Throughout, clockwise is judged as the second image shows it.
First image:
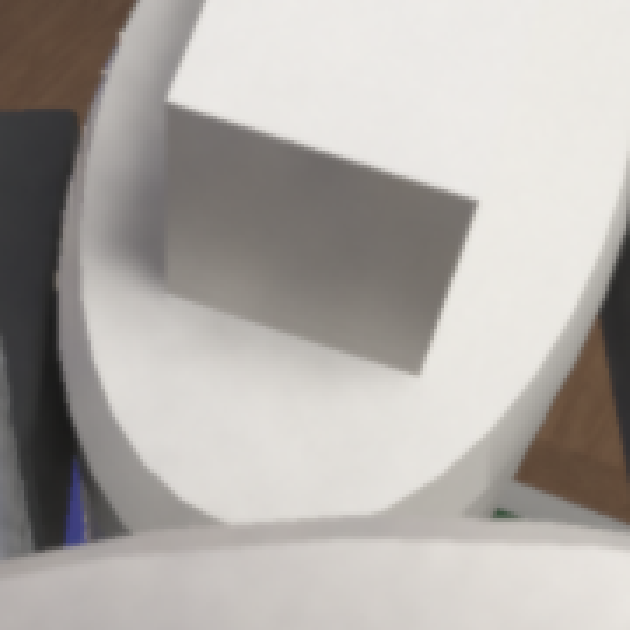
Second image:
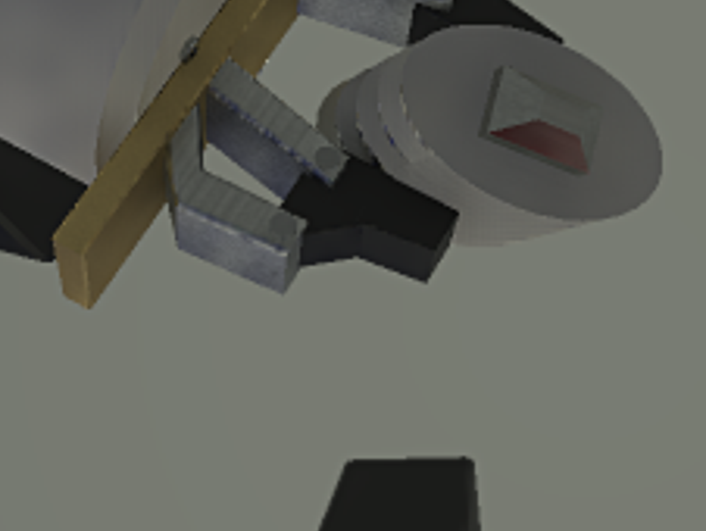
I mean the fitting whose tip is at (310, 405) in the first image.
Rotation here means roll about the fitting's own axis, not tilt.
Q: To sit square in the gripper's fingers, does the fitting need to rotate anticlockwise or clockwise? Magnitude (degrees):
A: 19 degrees clockwise
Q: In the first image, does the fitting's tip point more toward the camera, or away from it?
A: away
